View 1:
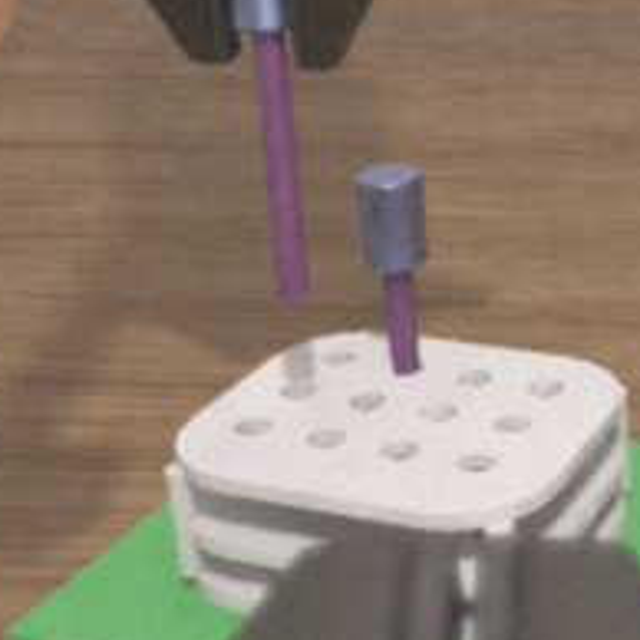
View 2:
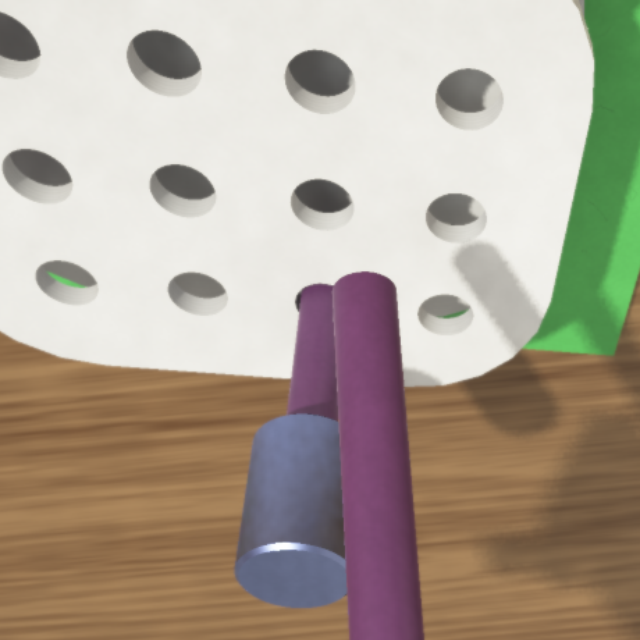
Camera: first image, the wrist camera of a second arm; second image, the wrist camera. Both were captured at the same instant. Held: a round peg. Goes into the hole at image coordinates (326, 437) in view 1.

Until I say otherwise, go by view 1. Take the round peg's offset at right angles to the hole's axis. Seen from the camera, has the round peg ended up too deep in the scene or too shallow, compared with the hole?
Too deep
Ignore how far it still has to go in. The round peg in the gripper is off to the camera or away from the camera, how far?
Away from the camera, 6.6 mm.
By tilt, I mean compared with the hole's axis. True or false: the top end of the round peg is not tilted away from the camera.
False
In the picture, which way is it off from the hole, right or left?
left
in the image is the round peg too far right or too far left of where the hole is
too far left
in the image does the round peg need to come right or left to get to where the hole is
right
